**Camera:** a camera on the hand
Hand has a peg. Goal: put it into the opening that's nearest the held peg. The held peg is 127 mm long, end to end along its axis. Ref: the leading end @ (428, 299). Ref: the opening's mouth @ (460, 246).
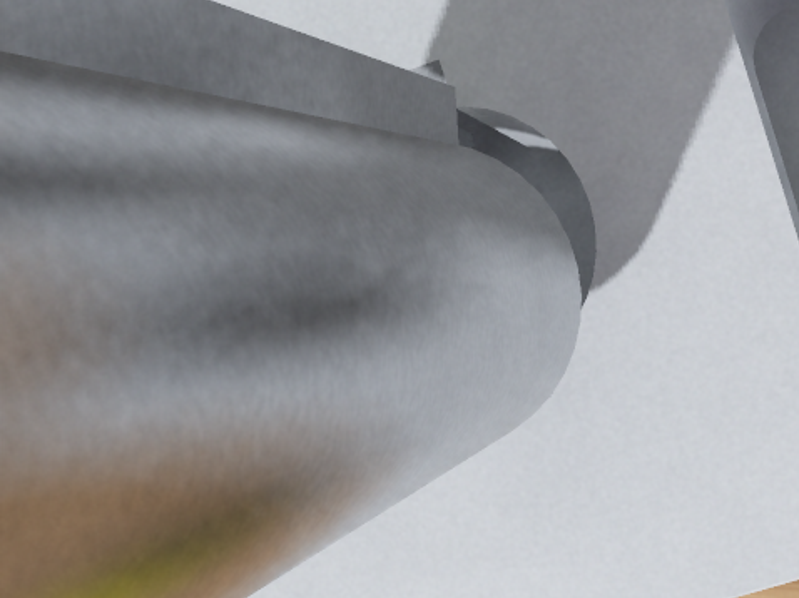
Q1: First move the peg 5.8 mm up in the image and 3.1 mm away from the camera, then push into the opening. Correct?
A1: Not yet. Swing the peg's back end 4° up in the image, pivoting on its leading end. Turn it 16° counterclockwise, as seen from its back end. Then make that move, and slide it straight in.

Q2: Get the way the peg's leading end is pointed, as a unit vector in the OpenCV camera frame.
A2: [0.12, -0.16, 0.98]

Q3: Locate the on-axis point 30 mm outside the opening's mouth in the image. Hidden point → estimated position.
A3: (359, 225)

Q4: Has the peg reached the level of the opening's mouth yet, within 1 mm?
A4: No

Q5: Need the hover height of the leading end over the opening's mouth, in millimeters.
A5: 18.2

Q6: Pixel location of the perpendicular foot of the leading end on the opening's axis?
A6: (405, 235)

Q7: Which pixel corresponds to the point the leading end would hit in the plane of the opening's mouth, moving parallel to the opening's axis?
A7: (481, 303)
